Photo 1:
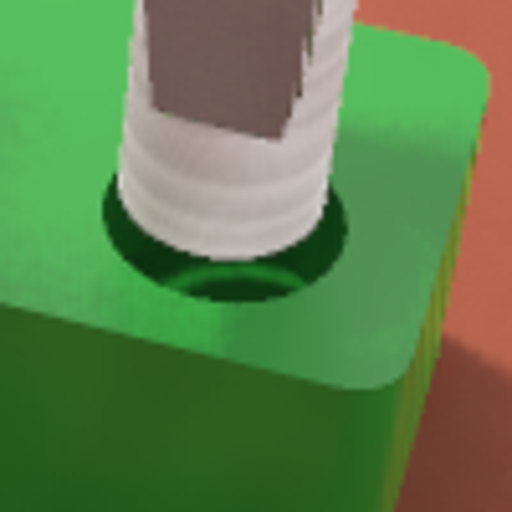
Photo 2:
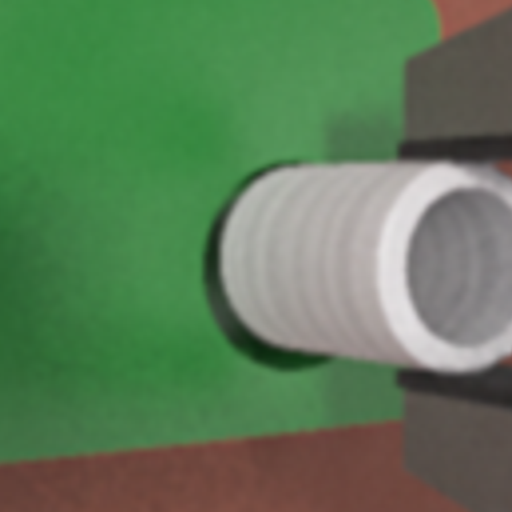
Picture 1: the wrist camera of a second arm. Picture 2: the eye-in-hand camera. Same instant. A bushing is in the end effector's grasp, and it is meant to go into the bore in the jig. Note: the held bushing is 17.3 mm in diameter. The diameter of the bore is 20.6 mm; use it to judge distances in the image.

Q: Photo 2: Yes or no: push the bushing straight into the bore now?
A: Yes. It's lined up and straight, so guide it straight in.
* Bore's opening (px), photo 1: (224, 216)
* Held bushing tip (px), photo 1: (221, 187)
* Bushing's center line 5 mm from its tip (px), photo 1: (227, 142)
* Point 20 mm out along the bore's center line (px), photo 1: (247, 33)
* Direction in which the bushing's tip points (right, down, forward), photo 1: [-0.03, 0.76, 0.65]
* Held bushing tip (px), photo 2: (300, 257)
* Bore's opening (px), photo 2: (295, 266)
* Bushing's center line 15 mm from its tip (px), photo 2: (389, 262)
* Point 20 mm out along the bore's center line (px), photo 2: (414, 275)
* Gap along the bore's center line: 2 mm
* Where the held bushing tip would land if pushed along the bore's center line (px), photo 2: (289, 256)
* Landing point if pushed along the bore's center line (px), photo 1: (219, 206)
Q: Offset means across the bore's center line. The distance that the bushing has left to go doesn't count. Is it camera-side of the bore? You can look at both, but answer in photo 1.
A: No.
